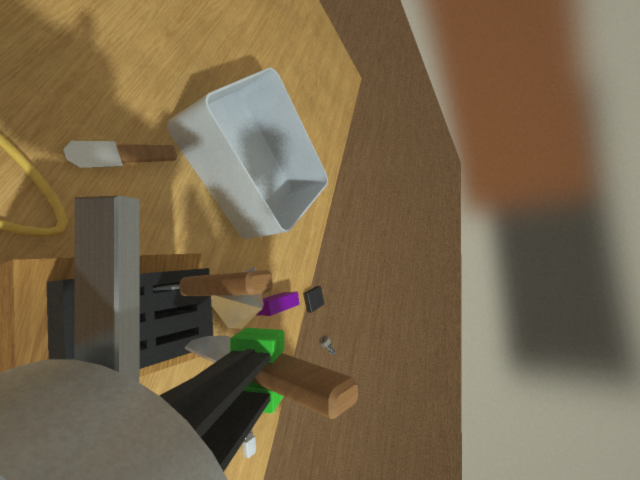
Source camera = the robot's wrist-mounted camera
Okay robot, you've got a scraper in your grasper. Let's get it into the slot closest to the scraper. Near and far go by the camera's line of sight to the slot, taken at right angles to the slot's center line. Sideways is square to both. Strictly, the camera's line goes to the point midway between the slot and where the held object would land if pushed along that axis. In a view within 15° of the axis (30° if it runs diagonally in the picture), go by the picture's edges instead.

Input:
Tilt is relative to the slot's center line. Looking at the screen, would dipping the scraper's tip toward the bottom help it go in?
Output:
Yes
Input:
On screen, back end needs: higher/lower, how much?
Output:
Higher, 8°
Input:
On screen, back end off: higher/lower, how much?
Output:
Lower, 8°
